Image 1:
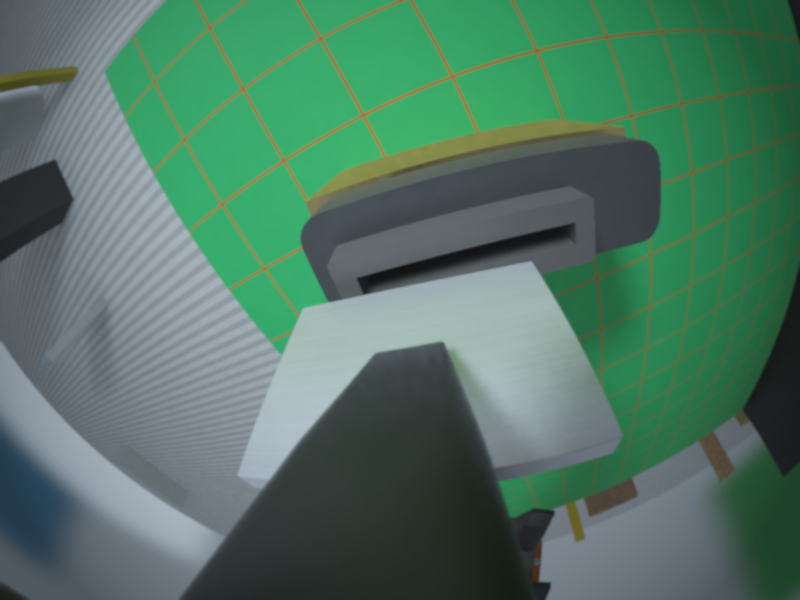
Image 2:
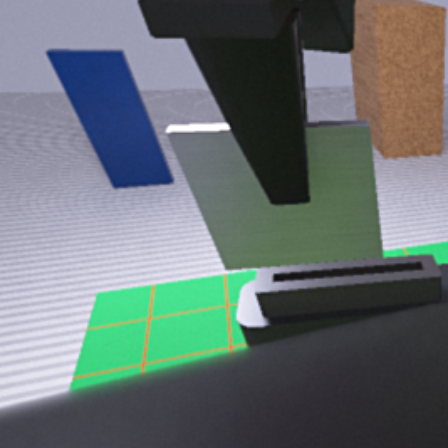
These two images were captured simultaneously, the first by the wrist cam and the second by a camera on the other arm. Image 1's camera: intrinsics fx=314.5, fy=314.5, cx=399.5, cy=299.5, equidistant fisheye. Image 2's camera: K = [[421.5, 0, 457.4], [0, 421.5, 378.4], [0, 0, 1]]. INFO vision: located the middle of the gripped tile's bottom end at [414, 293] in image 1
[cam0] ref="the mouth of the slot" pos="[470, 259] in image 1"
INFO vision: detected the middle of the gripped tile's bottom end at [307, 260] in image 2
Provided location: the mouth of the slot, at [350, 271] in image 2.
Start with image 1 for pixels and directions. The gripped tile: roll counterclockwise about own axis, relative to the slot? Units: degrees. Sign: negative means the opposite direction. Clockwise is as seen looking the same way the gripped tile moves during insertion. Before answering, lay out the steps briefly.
Across its leading end, its midline runs from [307, 315] to [531, 269]
Matched to the slot, that would run from [309, 318] to [531, 266]
So it's rolled about 2° clockwise
Answer: -2

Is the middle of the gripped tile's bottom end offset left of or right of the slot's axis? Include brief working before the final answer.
Leading end at [414, 293], slot at [470, 259]
Gap along the axis ≈ 7.6 mm
Pushed straight in, it lands at [413, 279]
Its miss has a component of 60.3 px left
Scale that way ≈ 3.59 px/mm
Offset = 60.3 / 3.59 = 16.8 mm
Answer: left

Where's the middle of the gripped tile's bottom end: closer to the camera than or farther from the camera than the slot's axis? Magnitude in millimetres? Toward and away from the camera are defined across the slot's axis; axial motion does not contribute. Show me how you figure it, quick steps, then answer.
Image 1: leading end at [414, 293], slot at [470, 259]
Image 2: leading end at [307, 260], slot at [350, 271]
Let g be the gap along the axis, d the offset away from image 1's camera, and s the offset to the right in image 1
s ≈ -16.8 mm
In image 1 it looks 2.3 mm out along the axis: 0.46 g + 0.87 d + 0.19 s = 2.3
In image 2 it looks 5.7 mm out along the axis: 0.87 g - 0.5 d - 0.01 s = 5.7
Solving: g = 7.7 mm, d = 2.3 mm
Answer: 2.3 mm farther

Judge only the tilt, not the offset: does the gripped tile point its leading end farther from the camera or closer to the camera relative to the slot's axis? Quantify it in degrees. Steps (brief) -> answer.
If it were straight, the gripped tile would be seen about 31° from end-on
It's seen about 34° from end-on
Its rear end leans 34 - 31 = 3° farther from the camera, so its leading end points closer to the camera
Answer: 3 degrees closer
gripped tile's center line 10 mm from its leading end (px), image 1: [414, 317]
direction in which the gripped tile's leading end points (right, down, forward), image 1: [0.04, -0.58, 0.81]
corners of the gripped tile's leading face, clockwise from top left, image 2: [227, 264], [382, 250], [383, 257], [225, 271]
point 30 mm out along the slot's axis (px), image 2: [341, 203]
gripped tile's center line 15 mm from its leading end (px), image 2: [298, 226]
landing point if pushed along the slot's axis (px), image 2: [310, 276]

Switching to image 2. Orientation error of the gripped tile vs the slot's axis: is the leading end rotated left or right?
right
